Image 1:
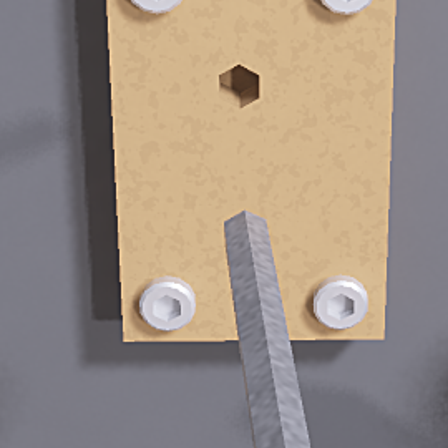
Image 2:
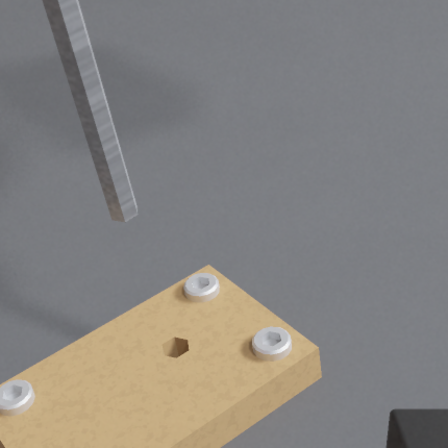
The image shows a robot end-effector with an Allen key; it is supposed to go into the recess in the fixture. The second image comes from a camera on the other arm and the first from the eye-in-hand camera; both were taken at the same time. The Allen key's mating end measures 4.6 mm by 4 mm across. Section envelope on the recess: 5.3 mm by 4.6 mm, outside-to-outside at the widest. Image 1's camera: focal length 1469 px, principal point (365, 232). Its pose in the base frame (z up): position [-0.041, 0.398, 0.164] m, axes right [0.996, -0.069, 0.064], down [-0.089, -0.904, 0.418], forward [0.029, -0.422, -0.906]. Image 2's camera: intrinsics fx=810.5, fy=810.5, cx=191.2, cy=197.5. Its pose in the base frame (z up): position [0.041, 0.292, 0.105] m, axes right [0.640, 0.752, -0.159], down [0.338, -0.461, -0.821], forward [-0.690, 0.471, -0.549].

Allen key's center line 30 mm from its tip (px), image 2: (72, 39)
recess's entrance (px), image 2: (175, 347)
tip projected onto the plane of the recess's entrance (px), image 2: (161, 360)
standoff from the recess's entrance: 31 mm
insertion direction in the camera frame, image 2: [0.16, 0.82, 0.55]
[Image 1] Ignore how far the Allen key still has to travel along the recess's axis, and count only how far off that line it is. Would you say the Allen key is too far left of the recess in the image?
No
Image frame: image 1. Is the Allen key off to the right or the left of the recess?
It's off to the right.
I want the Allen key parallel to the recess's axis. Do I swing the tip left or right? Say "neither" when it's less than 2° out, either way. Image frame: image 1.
right
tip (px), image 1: (244, 229)
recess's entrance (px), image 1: (239, 86)
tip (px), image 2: (124, 213)
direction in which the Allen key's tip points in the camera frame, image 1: [-0.15, -0.48, 0.86]
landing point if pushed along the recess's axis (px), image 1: (247, 115)
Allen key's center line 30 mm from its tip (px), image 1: (276, 418)
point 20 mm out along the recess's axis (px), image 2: (154, 257)
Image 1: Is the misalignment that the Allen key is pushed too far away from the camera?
Yes
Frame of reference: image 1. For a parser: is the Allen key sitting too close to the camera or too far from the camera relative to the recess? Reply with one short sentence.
It is too far from the camera.
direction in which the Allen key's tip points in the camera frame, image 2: [0.17, 0.75, 0.64]
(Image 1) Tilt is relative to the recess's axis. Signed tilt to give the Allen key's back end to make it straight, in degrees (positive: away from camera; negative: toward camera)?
-4.2°
